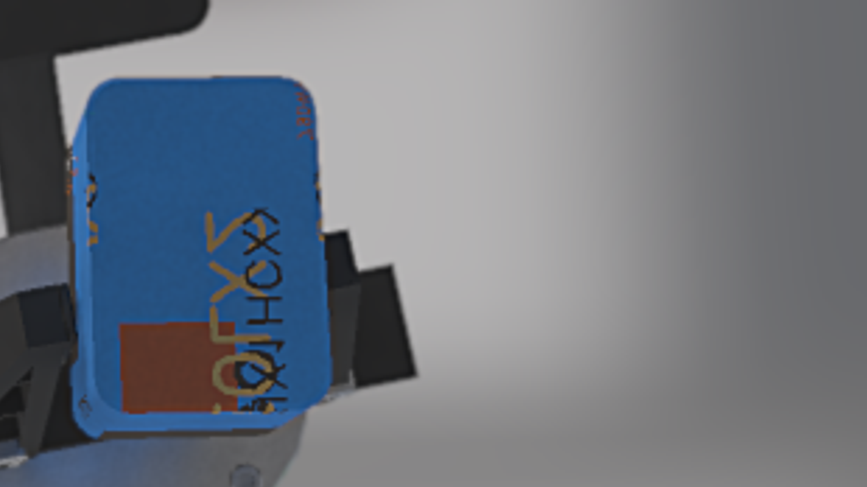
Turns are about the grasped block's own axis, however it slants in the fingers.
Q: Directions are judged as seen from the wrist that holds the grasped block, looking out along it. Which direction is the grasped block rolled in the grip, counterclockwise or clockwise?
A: counterclockwise

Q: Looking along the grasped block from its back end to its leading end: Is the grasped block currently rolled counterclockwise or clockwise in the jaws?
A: counterclockwise
